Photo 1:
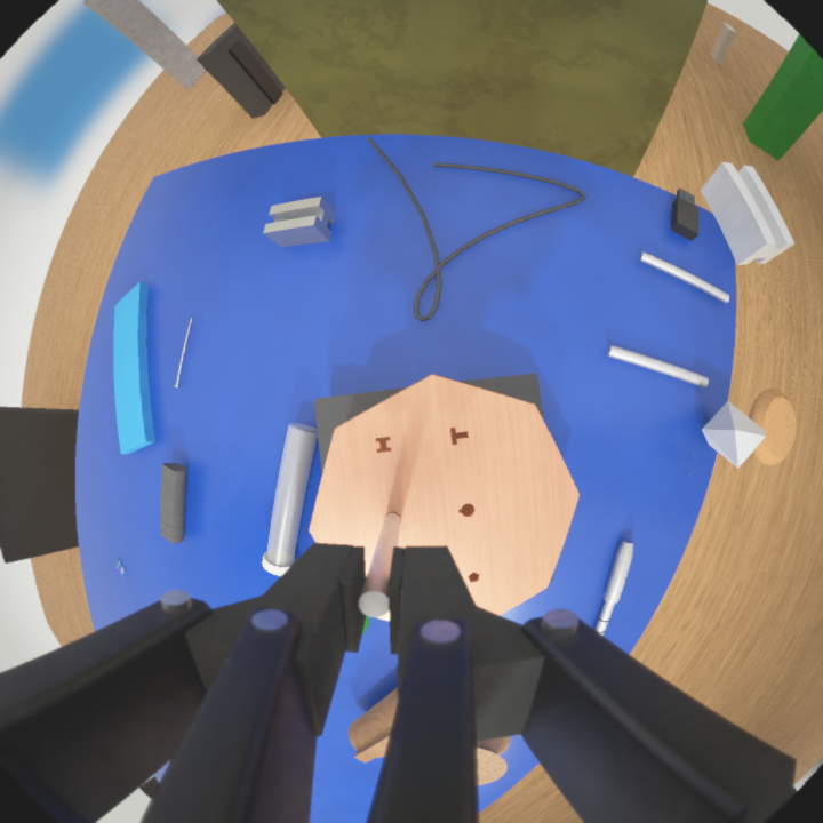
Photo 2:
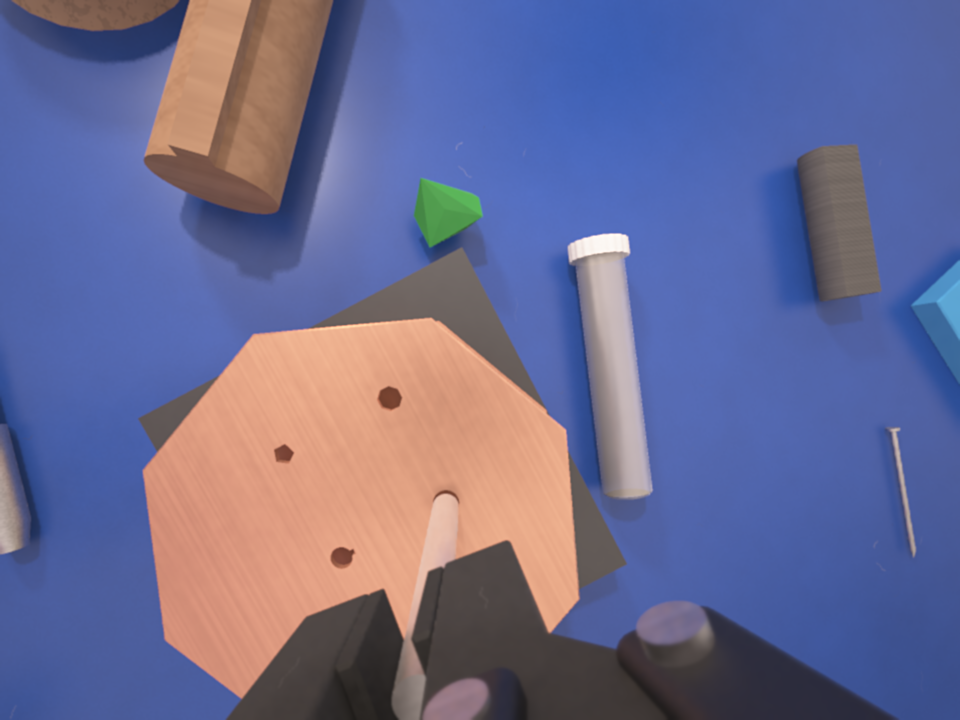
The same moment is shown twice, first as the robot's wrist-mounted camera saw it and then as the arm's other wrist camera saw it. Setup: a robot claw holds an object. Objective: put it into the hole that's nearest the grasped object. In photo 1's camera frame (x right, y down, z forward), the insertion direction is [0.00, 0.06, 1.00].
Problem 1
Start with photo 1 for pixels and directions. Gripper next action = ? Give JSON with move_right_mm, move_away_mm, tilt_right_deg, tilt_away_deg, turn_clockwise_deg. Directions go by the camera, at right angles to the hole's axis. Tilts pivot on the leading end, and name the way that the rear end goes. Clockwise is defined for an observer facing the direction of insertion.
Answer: {"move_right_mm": 0.0, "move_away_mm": 0.1, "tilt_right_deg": 0, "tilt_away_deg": 0, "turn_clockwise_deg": 0}

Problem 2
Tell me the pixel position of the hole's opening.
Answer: (392, 519)

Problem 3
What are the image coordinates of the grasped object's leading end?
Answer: (392, 521)

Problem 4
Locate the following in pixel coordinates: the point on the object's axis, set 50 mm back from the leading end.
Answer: (380, 577)

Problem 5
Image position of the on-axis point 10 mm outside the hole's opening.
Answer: (391, 526)

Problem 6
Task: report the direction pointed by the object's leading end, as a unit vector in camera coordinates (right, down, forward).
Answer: [0.00, 0.06, 1.00]

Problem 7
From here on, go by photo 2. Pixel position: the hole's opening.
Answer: (446, 503)

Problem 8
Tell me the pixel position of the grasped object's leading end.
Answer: (445, 506)

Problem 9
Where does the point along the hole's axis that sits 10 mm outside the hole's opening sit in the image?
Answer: (443, 518)

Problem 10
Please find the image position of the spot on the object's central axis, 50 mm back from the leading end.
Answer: (428, 632)

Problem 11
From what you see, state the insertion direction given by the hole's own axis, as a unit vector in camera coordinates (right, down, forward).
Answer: [-0.02, -0.05, 1.00]

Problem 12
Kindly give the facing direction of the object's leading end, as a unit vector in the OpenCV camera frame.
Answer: [-0.02, -0.05, 1.00]

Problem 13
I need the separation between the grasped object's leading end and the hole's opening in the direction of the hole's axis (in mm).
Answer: 2.4 mm

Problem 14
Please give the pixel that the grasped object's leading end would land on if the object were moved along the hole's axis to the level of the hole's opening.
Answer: (446, 503)

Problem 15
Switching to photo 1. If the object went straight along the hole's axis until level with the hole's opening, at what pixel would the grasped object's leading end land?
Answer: (392, 519)
